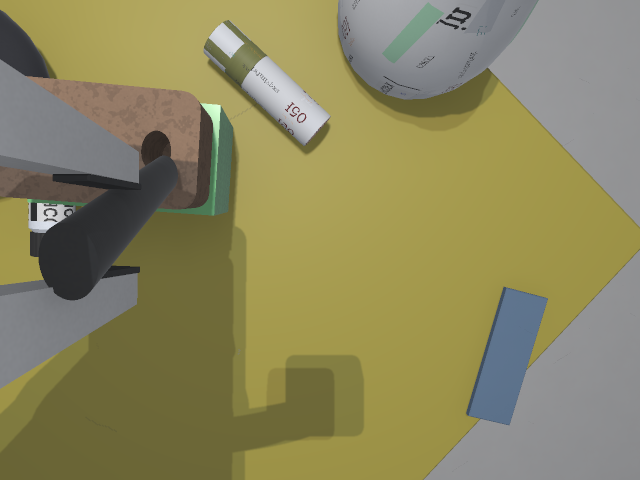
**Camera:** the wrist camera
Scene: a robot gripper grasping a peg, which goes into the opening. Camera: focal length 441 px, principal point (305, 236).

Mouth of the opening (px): (156, 151)
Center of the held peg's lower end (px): (165, 174)
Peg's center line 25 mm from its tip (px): (150, 187)
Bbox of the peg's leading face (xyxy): [152, 155, 177, 192]
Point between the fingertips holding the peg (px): (125, 228)
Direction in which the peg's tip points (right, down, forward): [-0.14, -0.29, 0.95]
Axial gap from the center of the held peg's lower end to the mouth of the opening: 4.2 mm
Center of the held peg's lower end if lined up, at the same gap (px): (152, 150)
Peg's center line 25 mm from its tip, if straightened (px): (143, 169)
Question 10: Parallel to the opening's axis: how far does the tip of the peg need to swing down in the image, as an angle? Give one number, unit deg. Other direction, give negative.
+12
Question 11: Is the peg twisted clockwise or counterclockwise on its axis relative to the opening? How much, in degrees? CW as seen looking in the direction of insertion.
2° counterclockwise
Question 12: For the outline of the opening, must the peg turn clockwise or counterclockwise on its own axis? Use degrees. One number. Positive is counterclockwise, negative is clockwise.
-2
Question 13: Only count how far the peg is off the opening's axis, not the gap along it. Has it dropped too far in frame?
Yes
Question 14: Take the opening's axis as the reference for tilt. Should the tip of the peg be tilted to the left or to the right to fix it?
The tip should be tilted to the right.
